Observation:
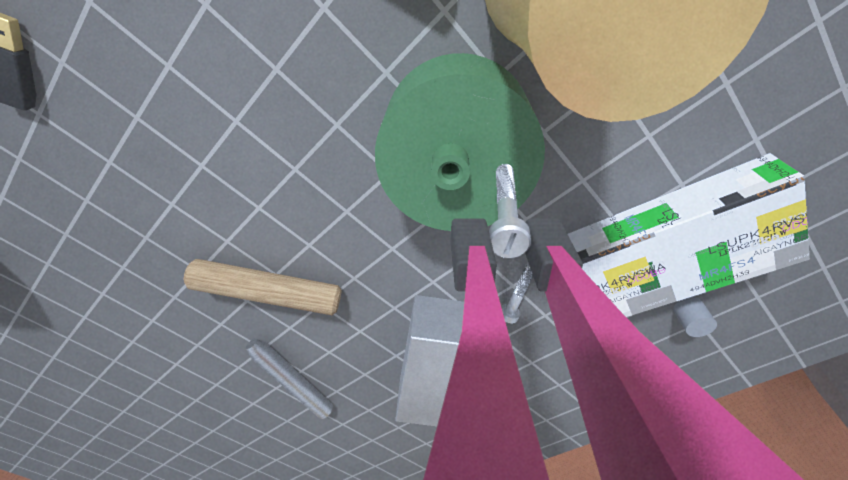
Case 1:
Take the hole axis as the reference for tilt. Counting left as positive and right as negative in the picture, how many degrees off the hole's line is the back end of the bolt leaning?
4°
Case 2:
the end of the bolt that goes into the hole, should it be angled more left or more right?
left
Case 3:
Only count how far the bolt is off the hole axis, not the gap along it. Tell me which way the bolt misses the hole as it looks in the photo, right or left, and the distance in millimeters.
Right, 18.9 millimeters
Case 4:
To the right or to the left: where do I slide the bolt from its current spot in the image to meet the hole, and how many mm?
To the left, 18.9 mm
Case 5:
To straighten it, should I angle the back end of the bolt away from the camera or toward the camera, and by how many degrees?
Toward the camera, 2 degrees
